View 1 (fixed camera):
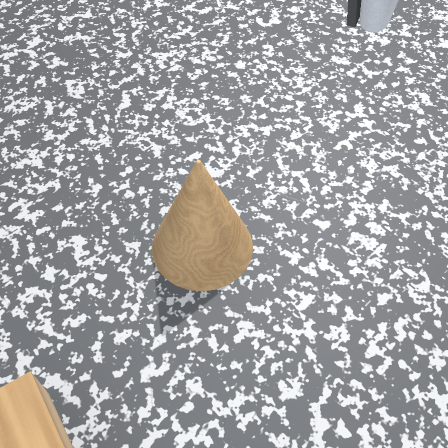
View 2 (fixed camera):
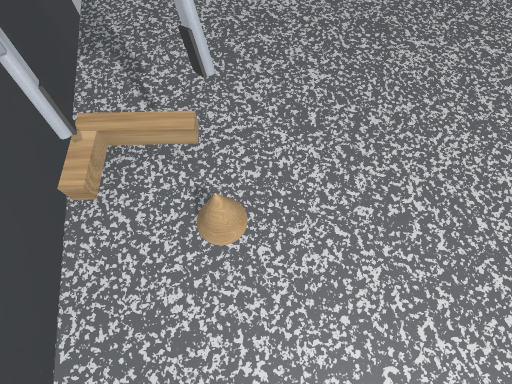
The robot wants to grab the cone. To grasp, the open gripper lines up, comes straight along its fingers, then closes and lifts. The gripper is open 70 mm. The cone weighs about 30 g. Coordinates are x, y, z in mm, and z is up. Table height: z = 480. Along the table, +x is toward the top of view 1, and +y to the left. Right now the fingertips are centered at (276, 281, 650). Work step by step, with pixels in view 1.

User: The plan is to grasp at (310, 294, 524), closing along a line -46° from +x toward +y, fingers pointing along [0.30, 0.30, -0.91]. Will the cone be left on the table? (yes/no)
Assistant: Open fingertips: (131, 228) and (243, 147)
Their height above the table: 44 mm
Way in: clear.
The fingers overlap it by 23 mm from their tips.
Width at the pads: 20 mm
Once gripped, the pads press on it about 20° from head-on.
Weight: about 30 g
Center of mass: (201, 227)
The pads can hold that.
Answer: no
